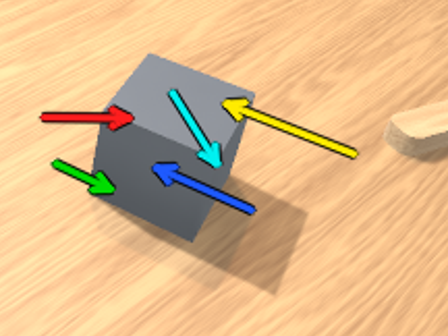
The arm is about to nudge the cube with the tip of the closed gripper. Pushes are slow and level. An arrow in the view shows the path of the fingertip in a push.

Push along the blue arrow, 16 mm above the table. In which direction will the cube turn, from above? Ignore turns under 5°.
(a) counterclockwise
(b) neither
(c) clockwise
c

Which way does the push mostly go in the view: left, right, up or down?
left

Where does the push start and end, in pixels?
From (251, 210) to (156, 167)
